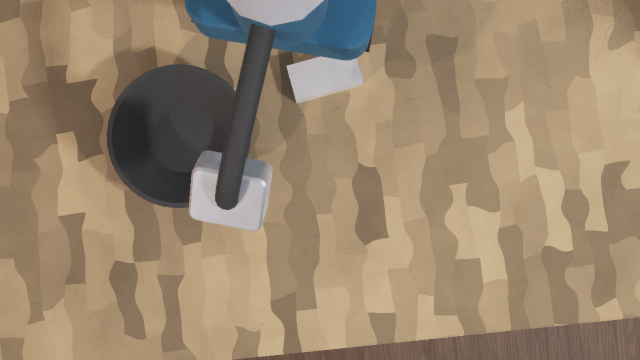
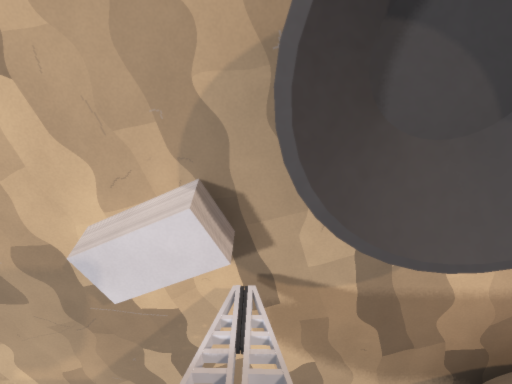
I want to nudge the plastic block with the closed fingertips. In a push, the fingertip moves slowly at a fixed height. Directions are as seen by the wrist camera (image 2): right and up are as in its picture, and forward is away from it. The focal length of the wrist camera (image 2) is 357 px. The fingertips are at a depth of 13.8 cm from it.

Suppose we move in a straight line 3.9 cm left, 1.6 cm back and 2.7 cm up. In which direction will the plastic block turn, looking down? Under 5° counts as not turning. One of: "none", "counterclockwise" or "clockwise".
counterclockwise
